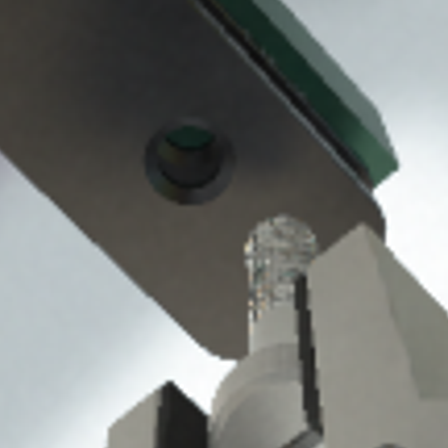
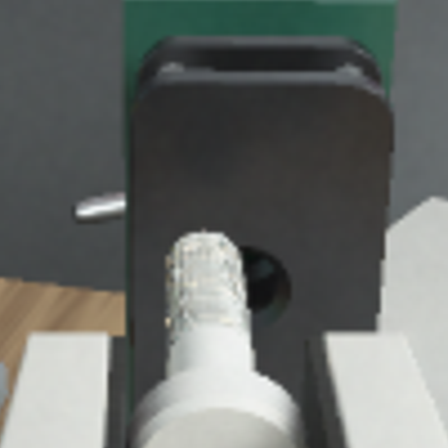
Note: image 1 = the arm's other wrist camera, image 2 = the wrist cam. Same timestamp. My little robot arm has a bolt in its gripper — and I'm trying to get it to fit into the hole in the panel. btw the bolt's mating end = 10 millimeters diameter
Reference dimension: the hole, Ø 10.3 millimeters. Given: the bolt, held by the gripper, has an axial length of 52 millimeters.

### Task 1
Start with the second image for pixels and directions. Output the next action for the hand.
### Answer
Tilt the bolt's back end 2 deg left, pivoting on its tip. Shift the bolt 0.0055 m right and 0.0131 m away from the camera. Then guide it straight in.
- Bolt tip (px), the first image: (281, 246)
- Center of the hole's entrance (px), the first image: (189, 162)
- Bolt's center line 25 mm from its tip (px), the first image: (287, 330)
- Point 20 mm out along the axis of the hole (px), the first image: (189, 210)
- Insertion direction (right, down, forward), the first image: [-0.03, -0.46, 0.89]
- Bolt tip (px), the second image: (204, 264)
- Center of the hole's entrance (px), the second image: (243, 290)
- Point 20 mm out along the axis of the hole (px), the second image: (244, 354)
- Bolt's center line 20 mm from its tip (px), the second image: (208, 334)
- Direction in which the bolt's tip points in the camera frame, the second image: [0.00, -0.48, 0.87]
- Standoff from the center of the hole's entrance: 0.0194 m
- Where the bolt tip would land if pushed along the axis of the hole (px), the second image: (206, 207)
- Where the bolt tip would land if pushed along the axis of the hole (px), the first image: (274, 197)
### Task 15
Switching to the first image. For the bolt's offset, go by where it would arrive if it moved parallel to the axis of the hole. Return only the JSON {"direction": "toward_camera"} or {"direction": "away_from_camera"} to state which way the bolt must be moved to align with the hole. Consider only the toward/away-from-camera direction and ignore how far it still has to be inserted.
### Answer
{"direction": "toward_camera"}
